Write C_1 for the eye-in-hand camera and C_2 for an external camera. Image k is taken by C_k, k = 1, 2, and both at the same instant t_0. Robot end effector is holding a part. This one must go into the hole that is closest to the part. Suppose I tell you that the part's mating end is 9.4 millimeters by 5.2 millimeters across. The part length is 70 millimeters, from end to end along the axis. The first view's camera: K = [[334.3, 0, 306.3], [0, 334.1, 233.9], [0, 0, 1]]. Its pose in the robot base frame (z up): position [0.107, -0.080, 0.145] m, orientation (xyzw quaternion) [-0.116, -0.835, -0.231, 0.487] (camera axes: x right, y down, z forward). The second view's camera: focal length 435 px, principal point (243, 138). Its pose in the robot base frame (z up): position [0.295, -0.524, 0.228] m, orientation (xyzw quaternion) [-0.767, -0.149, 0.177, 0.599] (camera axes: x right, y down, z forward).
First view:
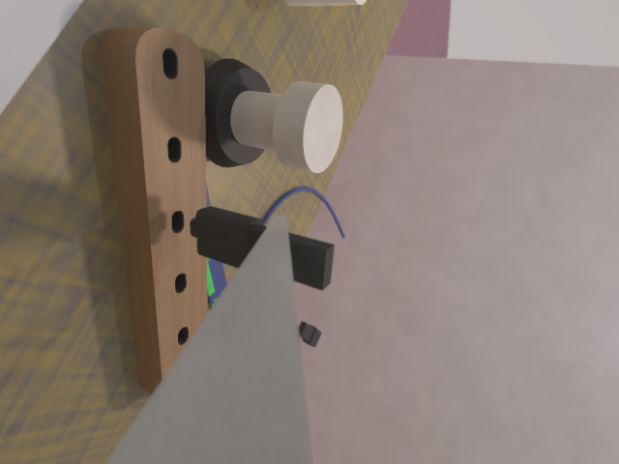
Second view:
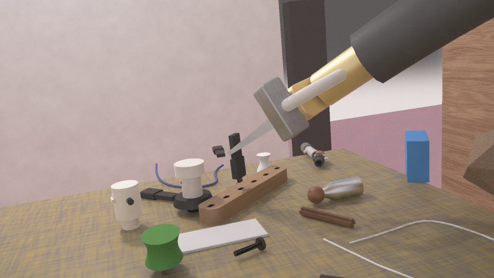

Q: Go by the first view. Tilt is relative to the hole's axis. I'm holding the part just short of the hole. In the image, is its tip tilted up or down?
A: Down
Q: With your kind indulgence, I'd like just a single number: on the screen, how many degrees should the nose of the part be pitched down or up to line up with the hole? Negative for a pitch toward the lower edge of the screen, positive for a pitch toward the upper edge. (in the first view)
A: +2°
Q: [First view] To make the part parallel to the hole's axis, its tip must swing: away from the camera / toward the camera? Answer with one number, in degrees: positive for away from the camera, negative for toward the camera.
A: -1
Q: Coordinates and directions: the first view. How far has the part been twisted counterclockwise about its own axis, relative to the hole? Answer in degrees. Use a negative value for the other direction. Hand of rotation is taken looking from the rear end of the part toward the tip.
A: -1
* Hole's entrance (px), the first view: (177, 222)
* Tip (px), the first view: (194, 227)
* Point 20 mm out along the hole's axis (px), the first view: (208, 233)
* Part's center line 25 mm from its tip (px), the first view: (235, 239)
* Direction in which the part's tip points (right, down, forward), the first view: [-0.87, -0.23, 0.44]
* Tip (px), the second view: (240, 181)
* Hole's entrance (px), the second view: (240, 188)
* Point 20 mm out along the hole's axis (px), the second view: (239, 175)
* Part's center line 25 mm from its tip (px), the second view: (237, 165)
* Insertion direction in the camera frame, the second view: [0.09, 0.97, 0.22]
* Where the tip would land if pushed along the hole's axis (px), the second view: (240, 188)
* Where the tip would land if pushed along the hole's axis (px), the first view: (178, 221)
